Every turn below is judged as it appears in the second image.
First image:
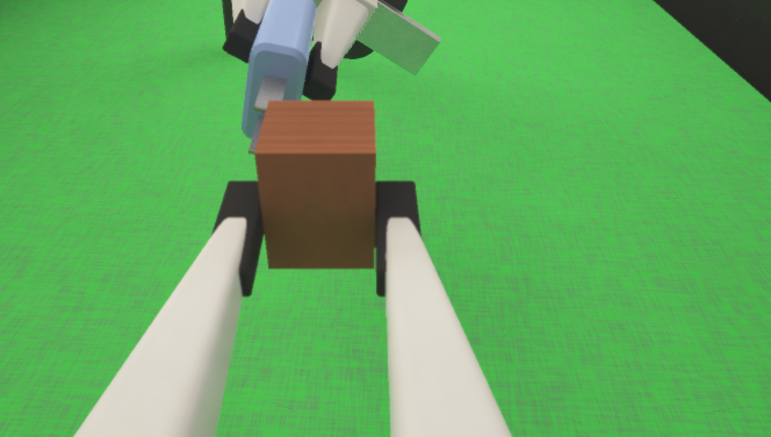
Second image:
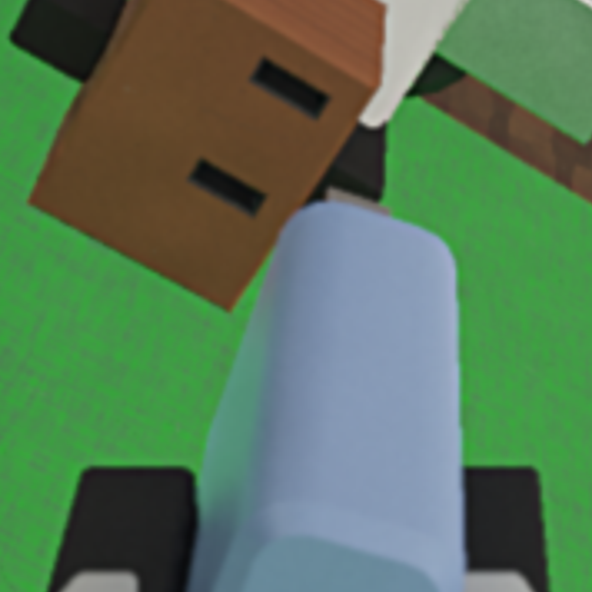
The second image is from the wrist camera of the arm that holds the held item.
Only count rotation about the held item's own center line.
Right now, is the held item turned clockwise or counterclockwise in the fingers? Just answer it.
clockwise
